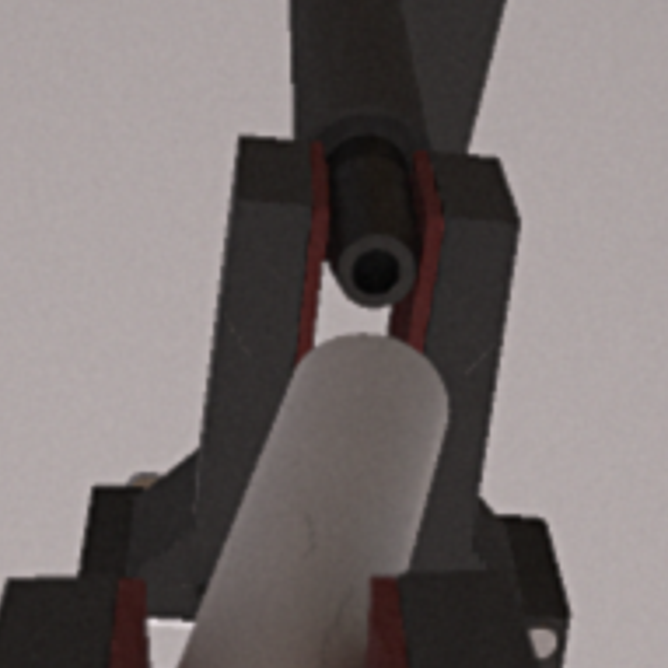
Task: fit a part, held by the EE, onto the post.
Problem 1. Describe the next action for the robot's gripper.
Swing the part's tail end 14.0° to the right and 2.7° nearer to the camera, pivoting on its leading end. Move the part 2.0 mm to the right. Then push it straight on.

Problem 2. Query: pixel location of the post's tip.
(375, 272)

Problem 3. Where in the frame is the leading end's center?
(369, 402)

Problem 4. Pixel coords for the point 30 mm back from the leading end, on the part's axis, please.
(296, 618)

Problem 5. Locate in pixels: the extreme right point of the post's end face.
(414, 267)

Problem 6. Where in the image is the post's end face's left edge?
(337, 278)

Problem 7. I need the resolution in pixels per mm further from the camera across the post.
9.1

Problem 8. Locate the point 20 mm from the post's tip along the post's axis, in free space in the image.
(387, 367)

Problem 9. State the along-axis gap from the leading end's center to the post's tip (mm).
26.4 mm

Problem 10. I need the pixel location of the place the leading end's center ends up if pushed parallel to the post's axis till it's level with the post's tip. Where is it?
(356, 273)

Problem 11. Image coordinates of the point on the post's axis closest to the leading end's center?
(391, 401)

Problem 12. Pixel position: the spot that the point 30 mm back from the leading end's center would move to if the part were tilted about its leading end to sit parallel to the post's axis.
(388, 600)
